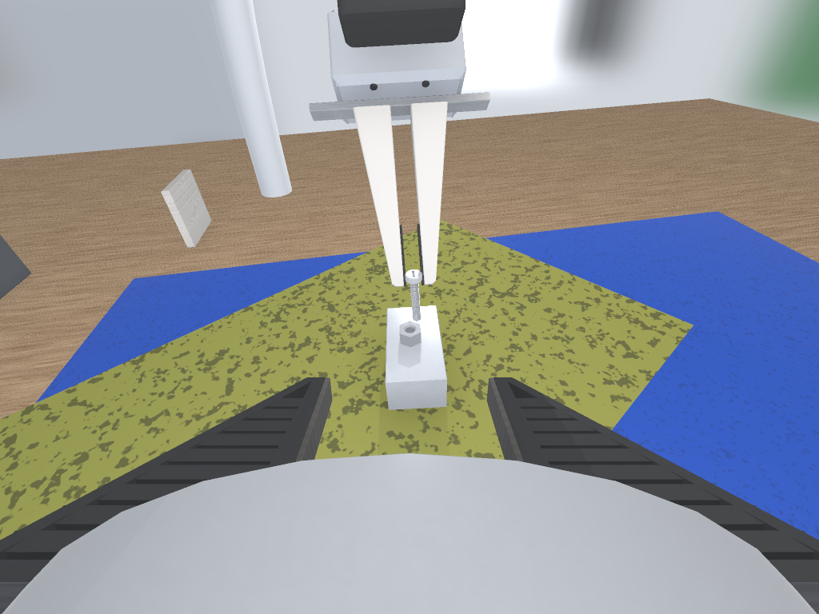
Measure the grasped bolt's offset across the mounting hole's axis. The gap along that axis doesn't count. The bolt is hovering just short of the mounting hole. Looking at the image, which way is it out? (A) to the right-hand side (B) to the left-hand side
A
